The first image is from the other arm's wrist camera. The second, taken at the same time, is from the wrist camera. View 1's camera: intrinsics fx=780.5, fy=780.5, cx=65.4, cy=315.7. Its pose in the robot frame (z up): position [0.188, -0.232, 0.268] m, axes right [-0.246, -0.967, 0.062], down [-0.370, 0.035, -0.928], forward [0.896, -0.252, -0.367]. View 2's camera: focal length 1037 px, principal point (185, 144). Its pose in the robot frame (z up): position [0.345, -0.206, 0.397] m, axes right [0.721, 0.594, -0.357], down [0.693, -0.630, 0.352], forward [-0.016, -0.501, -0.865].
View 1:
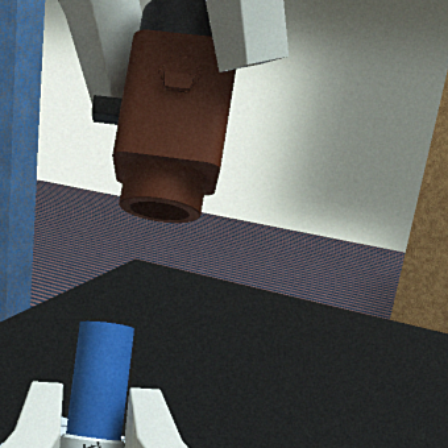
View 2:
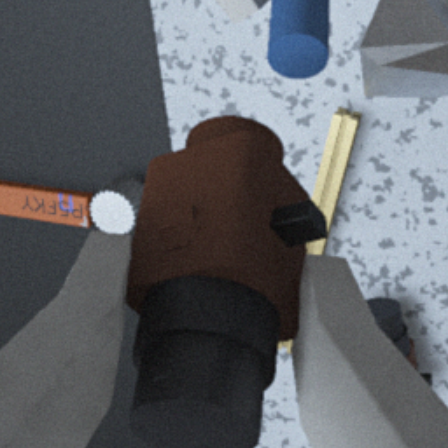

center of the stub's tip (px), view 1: (107, 325)
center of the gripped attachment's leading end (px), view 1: (159, 211)
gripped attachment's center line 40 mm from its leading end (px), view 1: (187, 45)
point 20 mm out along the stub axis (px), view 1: (117, 241)
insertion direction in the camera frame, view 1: [-0.13, 0.98, -0.12]
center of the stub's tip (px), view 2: (297, 57)
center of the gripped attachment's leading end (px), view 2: (234, 147)
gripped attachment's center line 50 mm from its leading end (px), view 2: (200, 389)
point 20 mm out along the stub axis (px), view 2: (294, 128)
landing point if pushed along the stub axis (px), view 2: (244, 52)
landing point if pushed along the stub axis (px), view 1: (145, 327)
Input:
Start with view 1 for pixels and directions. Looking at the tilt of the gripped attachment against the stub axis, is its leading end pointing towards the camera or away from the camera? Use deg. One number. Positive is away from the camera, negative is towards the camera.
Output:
-1
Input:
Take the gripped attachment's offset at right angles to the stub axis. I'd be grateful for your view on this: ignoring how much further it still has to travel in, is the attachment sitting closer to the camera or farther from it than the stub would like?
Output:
closer
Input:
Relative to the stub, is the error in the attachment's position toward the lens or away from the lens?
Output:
Toward the lens
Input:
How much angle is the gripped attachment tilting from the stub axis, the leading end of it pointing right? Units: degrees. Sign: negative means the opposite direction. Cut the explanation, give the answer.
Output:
-3
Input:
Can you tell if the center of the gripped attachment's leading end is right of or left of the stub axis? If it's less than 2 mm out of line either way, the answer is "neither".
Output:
right
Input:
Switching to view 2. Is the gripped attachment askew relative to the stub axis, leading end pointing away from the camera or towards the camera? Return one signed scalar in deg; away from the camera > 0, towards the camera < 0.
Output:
-2
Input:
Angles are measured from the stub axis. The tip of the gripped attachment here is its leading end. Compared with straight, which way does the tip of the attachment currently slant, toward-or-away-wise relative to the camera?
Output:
Toward the camera
